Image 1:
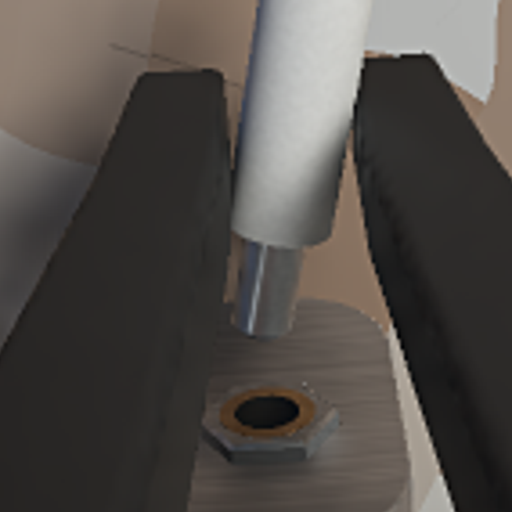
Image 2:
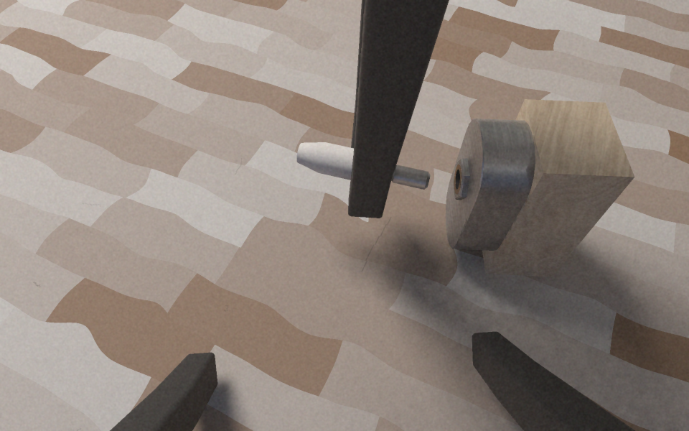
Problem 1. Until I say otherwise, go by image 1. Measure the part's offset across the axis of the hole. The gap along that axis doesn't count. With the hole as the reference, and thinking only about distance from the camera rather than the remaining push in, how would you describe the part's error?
Further from the camera than the target

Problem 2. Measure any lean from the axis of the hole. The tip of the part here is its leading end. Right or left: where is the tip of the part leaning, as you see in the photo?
left

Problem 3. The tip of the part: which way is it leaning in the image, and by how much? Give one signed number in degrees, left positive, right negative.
12°

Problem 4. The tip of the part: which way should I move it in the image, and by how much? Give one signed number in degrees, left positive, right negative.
-12°
